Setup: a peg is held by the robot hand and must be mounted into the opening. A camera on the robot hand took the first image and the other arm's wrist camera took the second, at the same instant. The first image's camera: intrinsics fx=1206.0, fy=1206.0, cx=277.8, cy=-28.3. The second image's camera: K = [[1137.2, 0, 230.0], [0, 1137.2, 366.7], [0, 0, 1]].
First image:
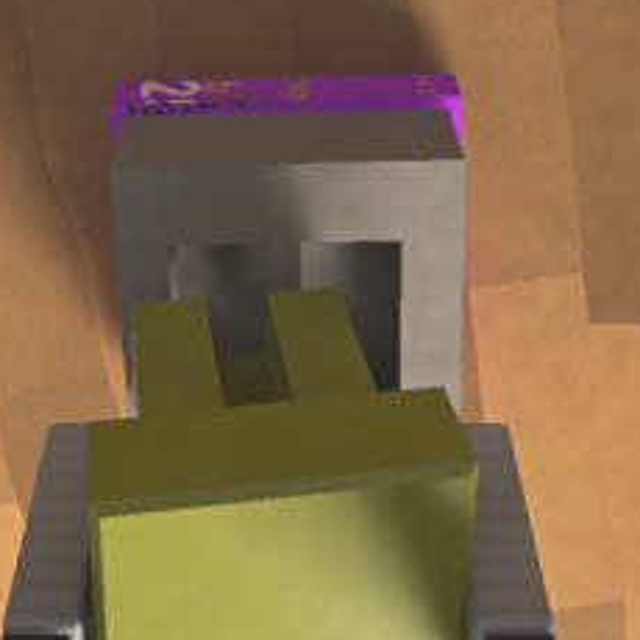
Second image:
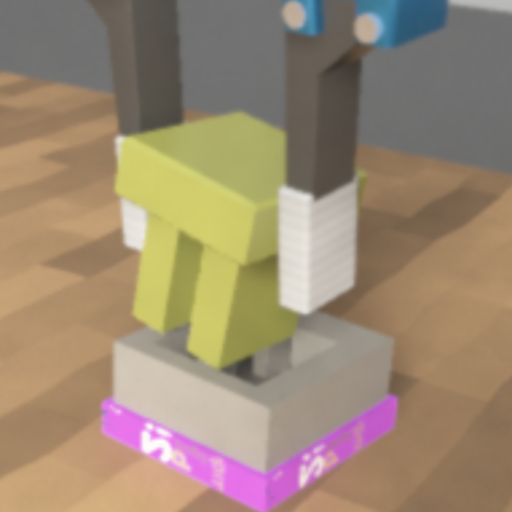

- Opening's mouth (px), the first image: (286, 343)
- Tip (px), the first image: (235, 378)
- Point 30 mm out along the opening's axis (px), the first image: (288, 512)
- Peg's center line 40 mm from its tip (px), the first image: (285, 626)
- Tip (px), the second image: (213, 329)
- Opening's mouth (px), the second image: (246, 342)
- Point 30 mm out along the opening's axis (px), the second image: (253, 215)
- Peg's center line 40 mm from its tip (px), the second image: (245, 164)
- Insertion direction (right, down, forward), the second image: [-0.04, 0.89, 0.45]
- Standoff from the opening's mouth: 2.2 mm
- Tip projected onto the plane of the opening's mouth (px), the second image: (213, 338)
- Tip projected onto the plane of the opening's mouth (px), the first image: (235, 368)
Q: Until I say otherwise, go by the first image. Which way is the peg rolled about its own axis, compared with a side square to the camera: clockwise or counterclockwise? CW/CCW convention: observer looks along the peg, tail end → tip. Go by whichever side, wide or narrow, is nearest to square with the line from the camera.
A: Clockwise
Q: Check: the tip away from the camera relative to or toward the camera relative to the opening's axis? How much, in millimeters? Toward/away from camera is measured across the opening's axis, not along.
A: Away, 3.9 mm
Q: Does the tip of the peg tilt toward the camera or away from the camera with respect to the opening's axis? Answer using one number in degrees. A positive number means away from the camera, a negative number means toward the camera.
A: 1
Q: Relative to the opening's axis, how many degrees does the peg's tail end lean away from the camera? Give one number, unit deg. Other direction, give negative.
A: -1
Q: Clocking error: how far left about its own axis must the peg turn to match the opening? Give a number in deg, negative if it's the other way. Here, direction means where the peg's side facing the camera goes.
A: 2
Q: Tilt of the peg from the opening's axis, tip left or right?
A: Left
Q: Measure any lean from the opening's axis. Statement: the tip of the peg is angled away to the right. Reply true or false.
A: false
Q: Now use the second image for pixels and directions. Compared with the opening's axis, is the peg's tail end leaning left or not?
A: No
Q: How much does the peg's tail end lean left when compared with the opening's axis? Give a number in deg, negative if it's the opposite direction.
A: -7
